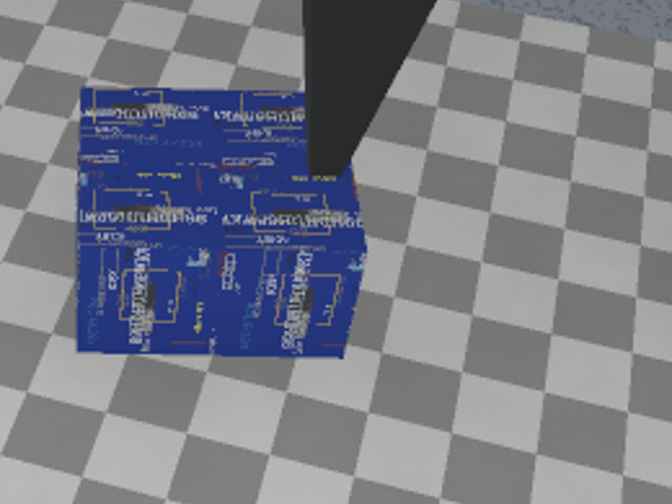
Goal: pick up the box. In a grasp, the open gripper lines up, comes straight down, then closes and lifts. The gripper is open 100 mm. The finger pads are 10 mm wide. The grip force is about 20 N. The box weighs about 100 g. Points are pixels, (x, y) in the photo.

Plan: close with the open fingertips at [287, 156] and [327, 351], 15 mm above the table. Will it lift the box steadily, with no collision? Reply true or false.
true
